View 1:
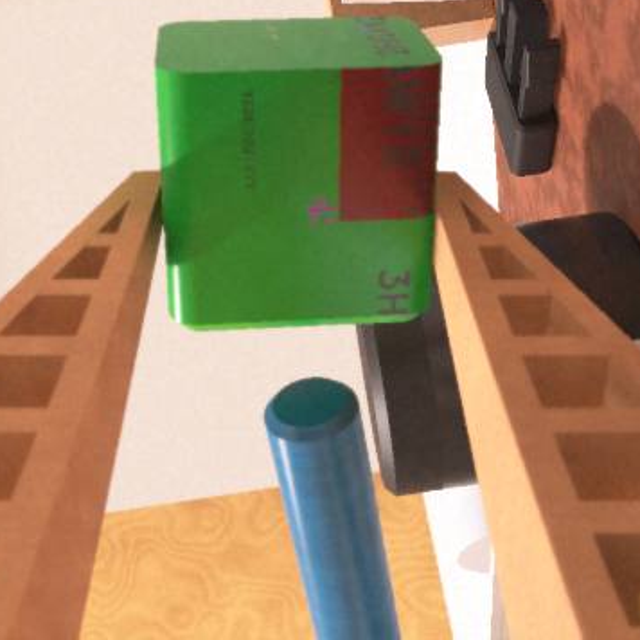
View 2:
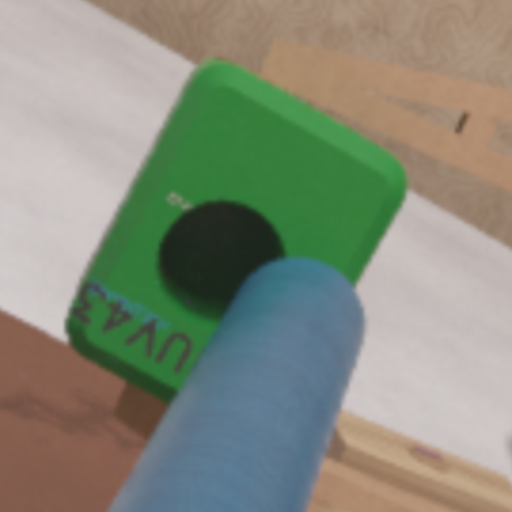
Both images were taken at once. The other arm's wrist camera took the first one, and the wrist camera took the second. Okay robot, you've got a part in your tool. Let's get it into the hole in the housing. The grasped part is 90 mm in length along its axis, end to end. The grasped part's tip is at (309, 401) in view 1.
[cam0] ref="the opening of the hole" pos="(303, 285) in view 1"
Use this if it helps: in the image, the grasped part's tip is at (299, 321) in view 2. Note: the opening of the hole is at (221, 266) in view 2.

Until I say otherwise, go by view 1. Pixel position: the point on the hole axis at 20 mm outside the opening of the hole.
(304, 409)
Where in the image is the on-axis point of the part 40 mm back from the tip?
(352, 605)
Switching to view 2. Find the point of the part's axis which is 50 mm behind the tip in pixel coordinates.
(226, 479)
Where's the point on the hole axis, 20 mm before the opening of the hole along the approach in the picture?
(225, 289)
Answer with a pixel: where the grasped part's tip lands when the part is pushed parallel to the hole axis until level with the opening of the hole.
(292, 304)
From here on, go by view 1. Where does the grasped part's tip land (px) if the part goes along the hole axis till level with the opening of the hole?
(309, 315)
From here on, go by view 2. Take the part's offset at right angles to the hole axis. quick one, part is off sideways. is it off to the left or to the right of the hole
to the right
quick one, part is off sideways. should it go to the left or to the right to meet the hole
to the left
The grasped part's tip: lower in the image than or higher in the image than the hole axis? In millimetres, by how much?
lower, 4 mm
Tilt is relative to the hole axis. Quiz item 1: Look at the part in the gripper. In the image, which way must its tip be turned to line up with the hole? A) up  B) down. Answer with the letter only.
B
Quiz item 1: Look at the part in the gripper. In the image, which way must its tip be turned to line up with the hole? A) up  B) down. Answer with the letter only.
B
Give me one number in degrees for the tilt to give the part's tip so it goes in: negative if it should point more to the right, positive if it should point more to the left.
+9°
